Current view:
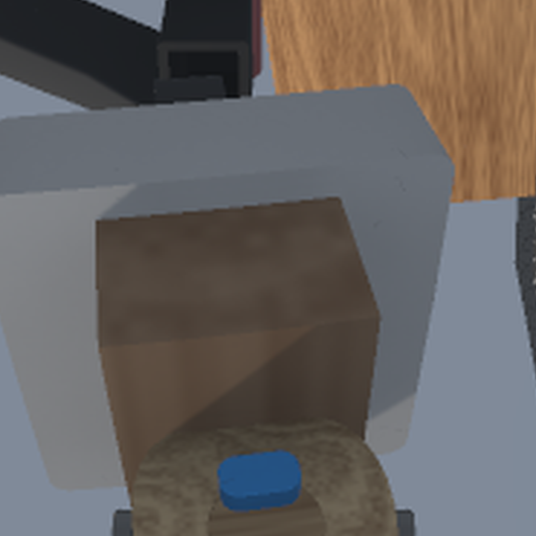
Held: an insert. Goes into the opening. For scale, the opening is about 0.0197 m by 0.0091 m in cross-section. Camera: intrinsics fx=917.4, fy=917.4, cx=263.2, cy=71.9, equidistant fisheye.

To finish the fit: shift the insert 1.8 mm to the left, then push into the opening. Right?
No. That move goes the wrong way. Tilt the insert's tail end 9 deg to the left, pivoting on its leading end. Move the insert 1.8 mm to the right. Then slide it straight in.
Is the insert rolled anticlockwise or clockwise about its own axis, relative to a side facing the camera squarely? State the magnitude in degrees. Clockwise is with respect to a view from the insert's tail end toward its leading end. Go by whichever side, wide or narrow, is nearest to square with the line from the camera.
clockwise, 4 deg
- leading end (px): (190, 136)
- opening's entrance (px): (206, 112)
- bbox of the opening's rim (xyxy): [167, 50, 241, 169]
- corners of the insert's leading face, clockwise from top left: (155, 80), (219, 75), (223, 186), (164, 192)
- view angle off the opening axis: 36 deg
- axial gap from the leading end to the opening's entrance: 5.2 mm
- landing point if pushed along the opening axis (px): (193, 112)
